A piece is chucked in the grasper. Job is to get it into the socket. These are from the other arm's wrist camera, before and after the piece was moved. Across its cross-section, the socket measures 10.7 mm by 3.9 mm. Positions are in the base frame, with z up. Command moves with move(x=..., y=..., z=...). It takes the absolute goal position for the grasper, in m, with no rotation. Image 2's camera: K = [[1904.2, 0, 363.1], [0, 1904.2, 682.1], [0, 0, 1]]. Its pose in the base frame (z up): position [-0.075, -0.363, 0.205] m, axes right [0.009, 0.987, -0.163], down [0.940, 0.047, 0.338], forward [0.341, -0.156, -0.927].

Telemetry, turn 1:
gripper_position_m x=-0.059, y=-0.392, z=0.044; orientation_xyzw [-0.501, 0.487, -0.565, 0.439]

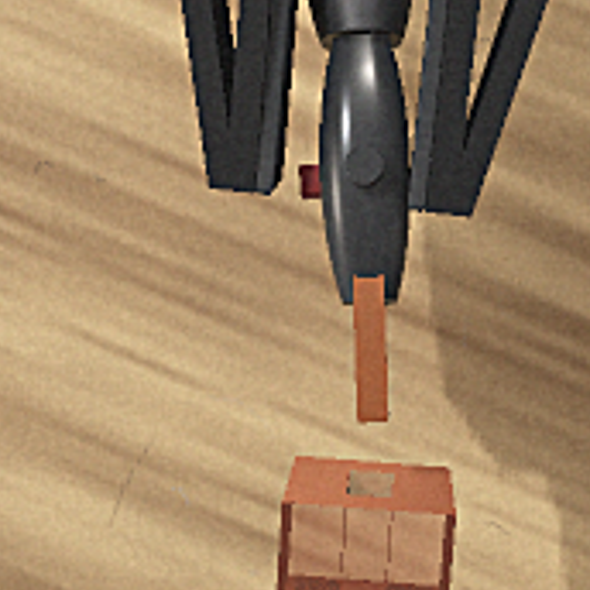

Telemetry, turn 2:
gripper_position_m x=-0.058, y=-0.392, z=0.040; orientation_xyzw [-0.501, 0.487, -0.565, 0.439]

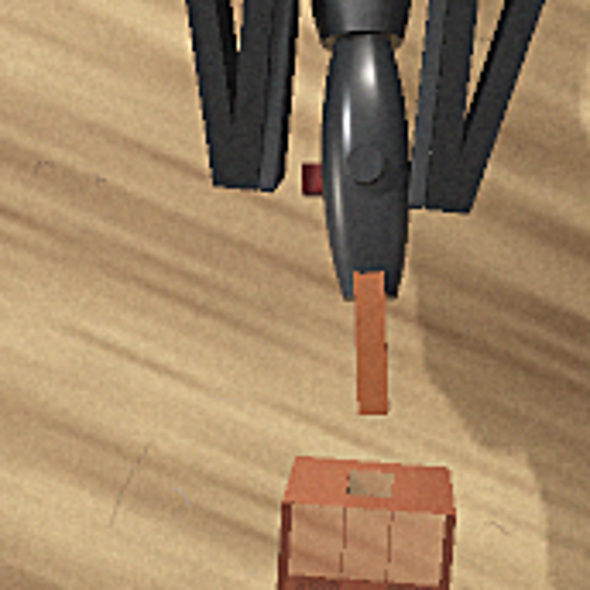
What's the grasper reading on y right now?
-0.392
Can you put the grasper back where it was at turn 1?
move(x=-0.059, y=-0.392, z=0.044)
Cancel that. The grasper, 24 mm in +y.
move(x=-0.058, y=-0.368, z=0.040)
